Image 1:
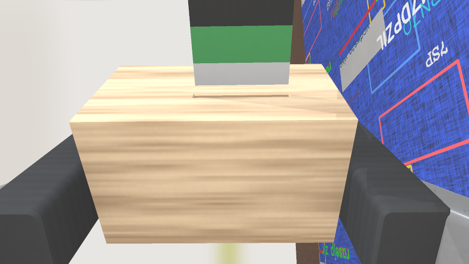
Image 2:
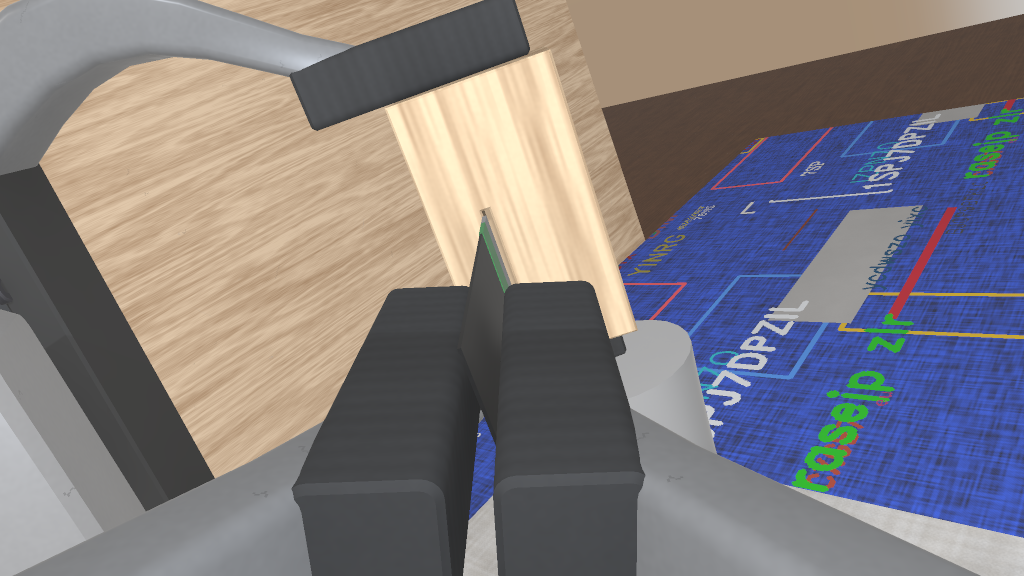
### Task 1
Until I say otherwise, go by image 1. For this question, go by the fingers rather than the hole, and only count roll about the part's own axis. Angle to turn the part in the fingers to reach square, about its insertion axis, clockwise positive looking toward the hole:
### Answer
+16°
